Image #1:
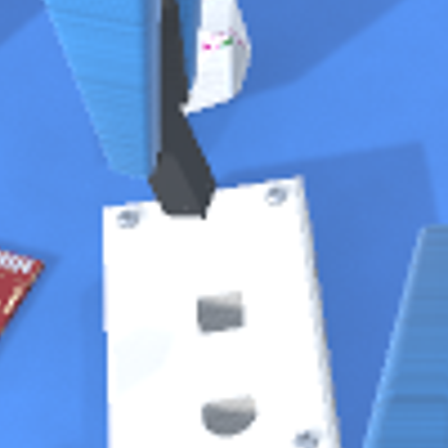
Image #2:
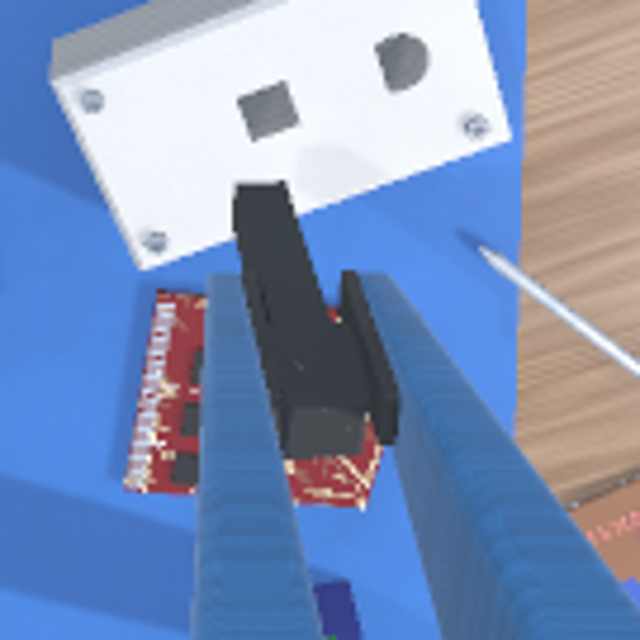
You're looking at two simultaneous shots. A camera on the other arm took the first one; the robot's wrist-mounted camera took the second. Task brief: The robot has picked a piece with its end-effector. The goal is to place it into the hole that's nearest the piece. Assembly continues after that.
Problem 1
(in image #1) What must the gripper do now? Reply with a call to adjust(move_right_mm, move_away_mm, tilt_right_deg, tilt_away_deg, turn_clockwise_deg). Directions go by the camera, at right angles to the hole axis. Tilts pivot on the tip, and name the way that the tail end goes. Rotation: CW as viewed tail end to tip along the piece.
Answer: adjust(-0.4, -5.7, 7, -1, -22)
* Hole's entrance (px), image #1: (220, 312)
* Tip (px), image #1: (191, 200)
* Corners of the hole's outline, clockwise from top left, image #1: (196, 298), (241, 290), (245, 327), (199, 334)
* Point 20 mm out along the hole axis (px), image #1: (202, 249)
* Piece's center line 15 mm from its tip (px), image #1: (166, 148)
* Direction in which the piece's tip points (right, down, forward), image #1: [0.18, 0.62, 0.76]
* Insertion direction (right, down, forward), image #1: [0.06, 0.65, 0.76]
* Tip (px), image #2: (258, 203)
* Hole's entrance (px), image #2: (268, 111)
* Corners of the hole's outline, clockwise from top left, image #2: (235, 98), (285, 79), (301, 124), (252, 142)
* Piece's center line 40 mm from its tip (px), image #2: (311, 385)
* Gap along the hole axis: 27.5 mm
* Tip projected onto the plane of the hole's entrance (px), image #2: (237, 125)
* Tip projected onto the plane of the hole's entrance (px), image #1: (216, 289)
